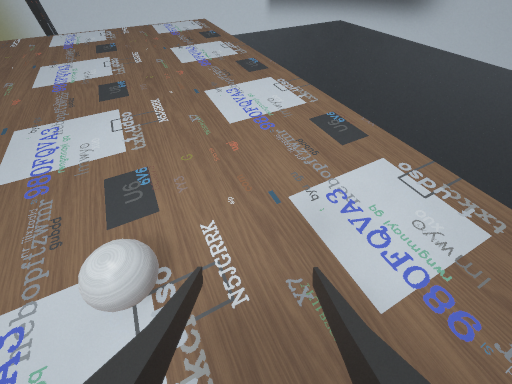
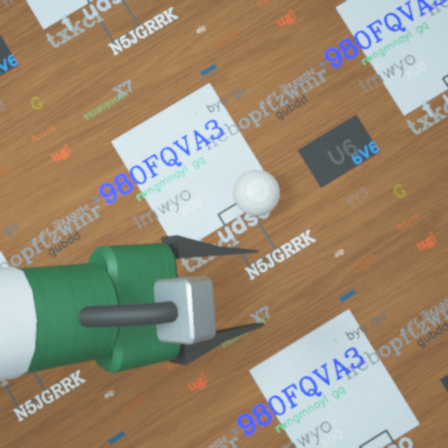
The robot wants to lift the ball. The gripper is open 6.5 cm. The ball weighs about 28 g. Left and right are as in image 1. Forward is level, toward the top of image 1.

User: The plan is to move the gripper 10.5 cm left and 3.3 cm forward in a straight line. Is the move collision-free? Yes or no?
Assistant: No
